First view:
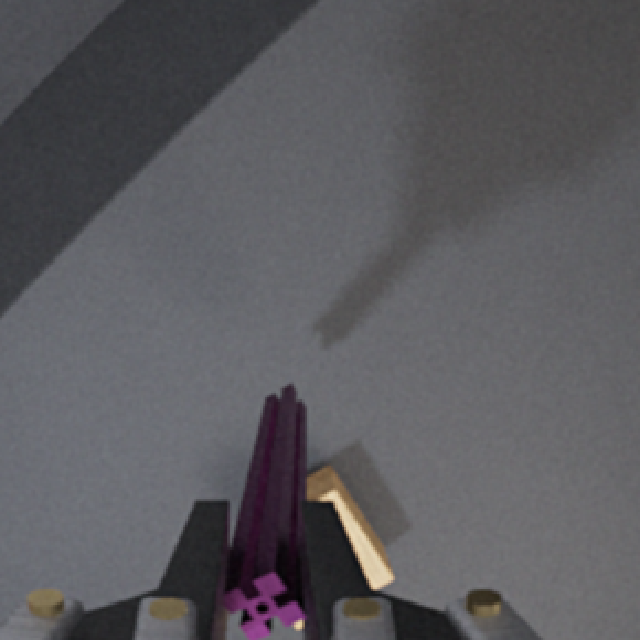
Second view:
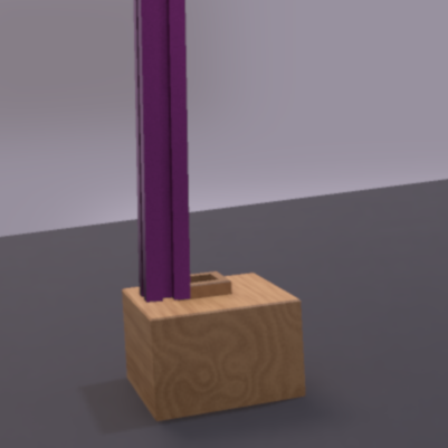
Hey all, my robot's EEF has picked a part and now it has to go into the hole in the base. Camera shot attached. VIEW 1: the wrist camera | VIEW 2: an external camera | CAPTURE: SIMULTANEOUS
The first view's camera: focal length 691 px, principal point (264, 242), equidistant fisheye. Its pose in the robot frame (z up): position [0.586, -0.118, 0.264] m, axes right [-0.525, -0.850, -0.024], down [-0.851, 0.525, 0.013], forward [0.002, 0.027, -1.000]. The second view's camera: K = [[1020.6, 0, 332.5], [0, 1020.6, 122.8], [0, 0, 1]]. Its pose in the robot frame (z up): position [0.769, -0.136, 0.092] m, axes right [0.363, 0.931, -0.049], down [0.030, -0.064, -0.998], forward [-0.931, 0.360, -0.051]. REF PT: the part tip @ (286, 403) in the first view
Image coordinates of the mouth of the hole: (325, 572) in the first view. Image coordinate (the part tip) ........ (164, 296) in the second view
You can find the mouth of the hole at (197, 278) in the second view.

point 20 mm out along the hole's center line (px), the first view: (328, 599)
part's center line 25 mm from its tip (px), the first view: (283, 425)
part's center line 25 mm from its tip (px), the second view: (162, 188)
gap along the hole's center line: 10.2 mm
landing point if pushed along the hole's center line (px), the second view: (167, 340)
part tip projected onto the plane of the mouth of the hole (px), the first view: (285, 395)
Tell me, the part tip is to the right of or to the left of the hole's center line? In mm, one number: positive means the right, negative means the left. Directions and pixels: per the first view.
-7.9
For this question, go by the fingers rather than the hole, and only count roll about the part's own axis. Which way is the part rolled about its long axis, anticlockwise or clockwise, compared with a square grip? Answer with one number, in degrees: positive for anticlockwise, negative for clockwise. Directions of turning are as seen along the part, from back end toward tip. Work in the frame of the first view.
+31
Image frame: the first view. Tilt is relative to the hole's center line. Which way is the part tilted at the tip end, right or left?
Right
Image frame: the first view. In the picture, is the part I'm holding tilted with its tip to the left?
No
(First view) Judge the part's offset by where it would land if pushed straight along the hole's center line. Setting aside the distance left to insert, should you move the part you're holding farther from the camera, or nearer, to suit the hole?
Farther
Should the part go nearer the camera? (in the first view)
No
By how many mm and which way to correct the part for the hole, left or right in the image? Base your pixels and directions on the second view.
8.8 mm right
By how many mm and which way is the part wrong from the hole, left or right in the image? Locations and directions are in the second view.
8.8 mm left
